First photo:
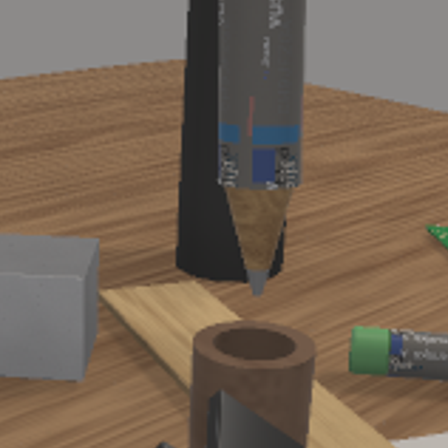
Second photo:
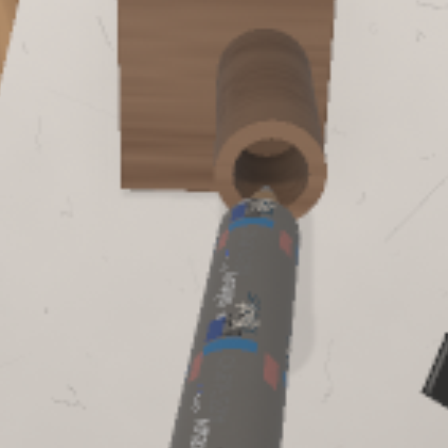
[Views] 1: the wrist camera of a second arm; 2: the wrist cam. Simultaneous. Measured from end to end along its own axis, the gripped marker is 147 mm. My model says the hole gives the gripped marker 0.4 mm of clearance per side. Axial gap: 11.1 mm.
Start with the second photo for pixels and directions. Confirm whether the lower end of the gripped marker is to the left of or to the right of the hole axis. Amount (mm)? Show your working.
Leading end at (266,189), hole at (270,174)
Gap along the axis ≈ 11.1 mm
Pushed straight in, it lands at (265,170)
Its miss has a component of 5.3 px to the left
Scale that way ≈ 4.01 px/mm
Offset = 5.3 / 4.01 = 1.3 mm
So: 1.3 mm left

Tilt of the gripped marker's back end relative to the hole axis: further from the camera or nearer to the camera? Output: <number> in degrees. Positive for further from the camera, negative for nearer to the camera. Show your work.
Leading end at (266,189)
50 mm back along its center line: (251,287)
If it were straight, that would be at (272,291)
The difference has a component of 4.8 px nearer to the camera
At about 4.27 px/mm, that's 4.8 / 4.27 = 1.1 mm
Its back end leans asin(1.1 / 50) = 1° that way, so its leading end points further from the camera
So: -1

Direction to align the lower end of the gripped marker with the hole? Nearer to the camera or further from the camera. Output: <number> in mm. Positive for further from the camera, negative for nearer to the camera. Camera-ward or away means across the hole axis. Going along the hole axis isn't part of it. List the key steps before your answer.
The second photo: leading end at (266,189), hole at (270,174)
The first photo: leading end at (257,295), hole at (254,343)
Let g be the gap along the axis, d the offset away from the second photo's camera, and s the offset to the right in the second photo
s ≈ -1.3 mm
In the second photo it looks 3.4 mm out along the axis: 0.4 g + 0.91 d = 3.4
In the first photo it looks 10.9 mm out along the axis: 0.92 g - 0.28 d - 0.26 s = 10.9
Solving: g = 11.1 mm, d = -1.2 mm
So: 1.2
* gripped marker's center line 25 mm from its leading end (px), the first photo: (259,185)
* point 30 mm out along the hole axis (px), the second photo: (274,228)
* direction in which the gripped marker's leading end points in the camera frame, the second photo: [0.08, -0.54, 0.84]
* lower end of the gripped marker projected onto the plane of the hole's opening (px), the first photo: (254,340)

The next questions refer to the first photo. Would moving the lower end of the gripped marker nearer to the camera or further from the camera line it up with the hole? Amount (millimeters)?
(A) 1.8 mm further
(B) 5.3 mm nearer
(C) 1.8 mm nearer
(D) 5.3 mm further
C
